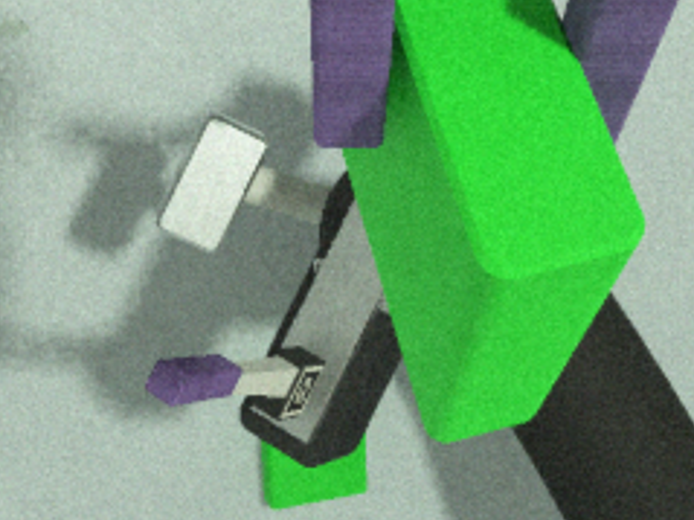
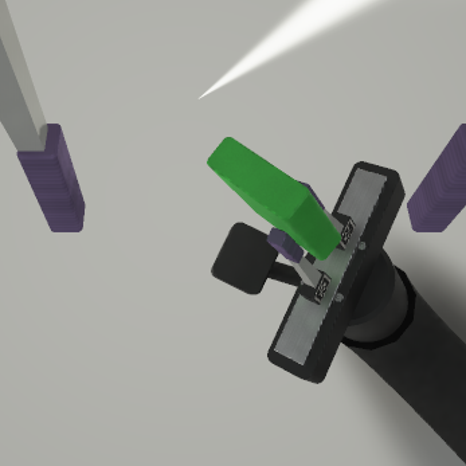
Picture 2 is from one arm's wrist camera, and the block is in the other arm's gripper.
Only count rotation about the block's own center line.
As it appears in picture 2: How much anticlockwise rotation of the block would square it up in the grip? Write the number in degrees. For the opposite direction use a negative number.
15
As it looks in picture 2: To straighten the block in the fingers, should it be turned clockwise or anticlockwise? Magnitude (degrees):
15° anticlockwise
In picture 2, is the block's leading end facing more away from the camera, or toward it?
toward
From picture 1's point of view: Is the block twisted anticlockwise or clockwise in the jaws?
anticlockwise
